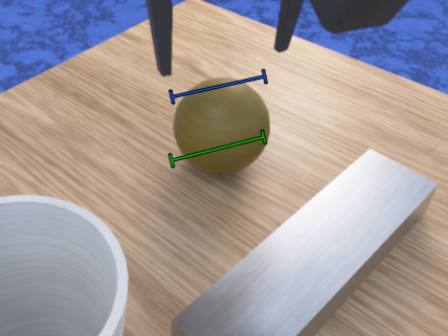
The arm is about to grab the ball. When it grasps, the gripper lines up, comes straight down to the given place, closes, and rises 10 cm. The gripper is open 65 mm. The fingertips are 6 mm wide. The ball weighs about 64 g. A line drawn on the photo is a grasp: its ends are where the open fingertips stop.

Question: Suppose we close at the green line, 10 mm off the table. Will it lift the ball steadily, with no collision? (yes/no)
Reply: yes
